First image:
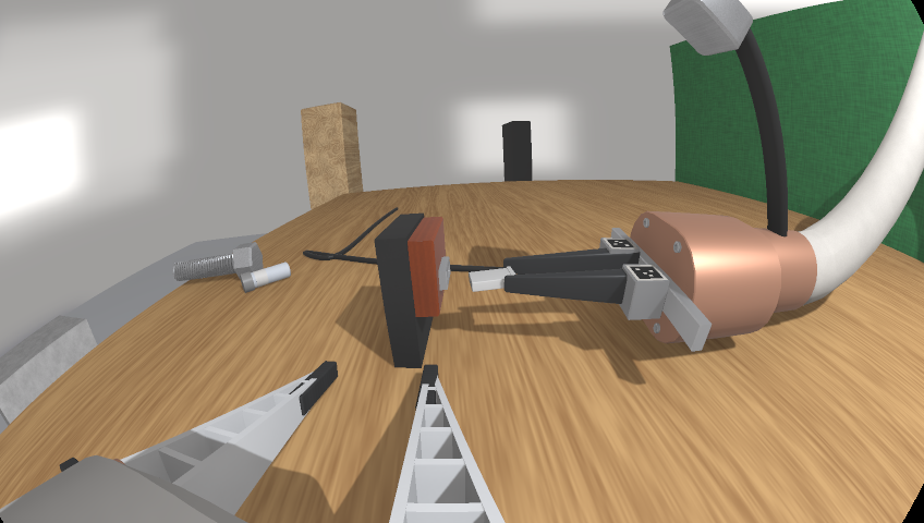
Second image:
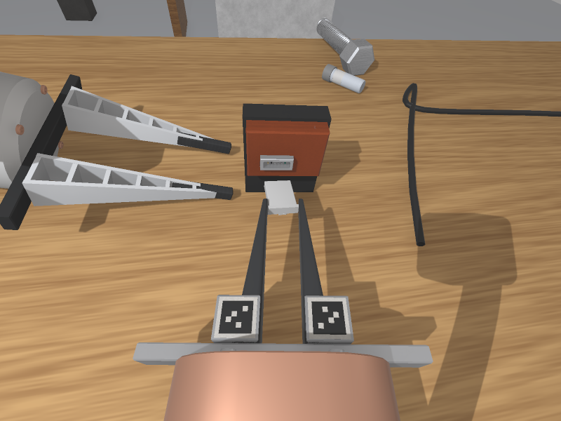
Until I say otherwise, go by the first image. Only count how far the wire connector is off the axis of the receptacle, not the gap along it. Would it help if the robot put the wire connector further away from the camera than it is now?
No
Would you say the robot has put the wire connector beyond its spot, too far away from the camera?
Yes
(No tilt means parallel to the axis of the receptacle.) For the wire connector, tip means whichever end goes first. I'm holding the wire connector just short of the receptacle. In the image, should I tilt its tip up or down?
Up
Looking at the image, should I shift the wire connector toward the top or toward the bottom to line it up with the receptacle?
Shift it toward the top of the image.
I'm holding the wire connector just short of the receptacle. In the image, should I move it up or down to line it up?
up
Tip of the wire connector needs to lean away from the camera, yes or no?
Yes
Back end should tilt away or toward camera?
toward
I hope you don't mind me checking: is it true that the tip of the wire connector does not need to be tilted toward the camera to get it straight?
Yes
